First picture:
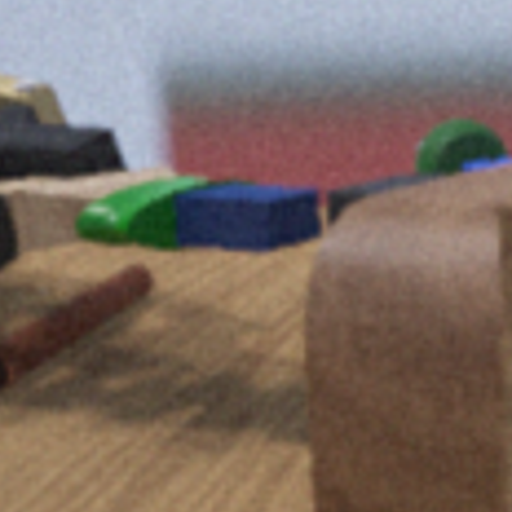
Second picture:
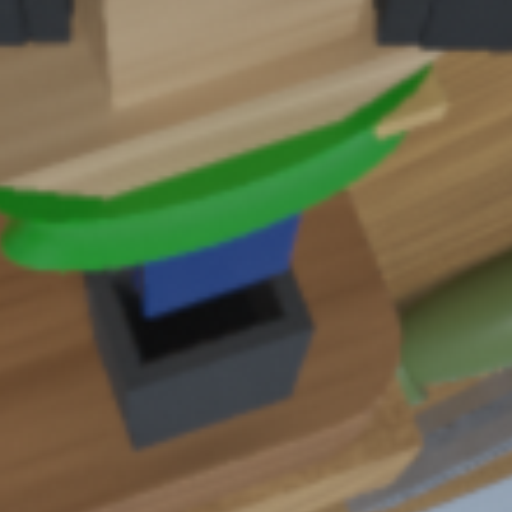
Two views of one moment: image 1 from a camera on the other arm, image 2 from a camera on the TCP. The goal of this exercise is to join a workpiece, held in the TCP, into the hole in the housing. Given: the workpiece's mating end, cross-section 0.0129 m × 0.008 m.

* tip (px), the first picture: (295, 220)
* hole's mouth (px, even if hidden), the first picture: (368, 230)
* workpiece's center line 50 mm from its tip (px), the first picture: (67, 204)
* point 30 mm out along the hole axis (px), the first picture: (213, 218)
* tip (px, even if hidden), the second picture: (201, 254)
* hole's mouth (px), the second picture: (196, 292)
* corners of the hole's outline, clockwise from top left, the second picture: (109, 271), (250, 224), (284, 313), (142, 362)
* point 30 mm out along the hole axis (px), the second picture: (204, 177)
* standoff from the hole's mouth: 13.4 mm
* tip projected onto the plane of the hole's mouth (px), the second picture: (198, 299)
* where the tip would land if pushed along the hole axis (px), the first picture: (368, 225)
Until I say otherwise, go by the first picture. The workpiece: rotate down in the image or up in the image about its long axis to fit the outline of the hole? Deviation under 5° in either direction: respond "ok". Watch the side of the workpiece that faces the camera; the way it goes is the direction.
ok
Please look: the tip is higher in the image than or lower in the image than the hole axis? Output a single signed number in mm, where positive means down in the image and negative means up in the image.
-0.6
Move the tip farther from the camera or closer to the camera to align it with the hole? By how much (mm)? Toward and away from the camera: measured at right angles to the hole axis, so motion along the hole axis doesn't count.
farther, 0.2 mm
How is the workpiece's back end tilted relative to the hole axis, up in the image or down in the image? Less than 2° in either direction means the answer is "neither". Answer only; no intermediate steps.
neither
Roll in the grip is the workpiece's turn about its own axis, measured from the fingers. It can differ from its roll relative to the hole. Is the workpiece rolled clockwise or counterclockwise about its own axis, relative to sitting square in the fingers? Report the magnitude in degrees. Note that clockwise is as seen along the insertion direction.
counterclockwise, 20°
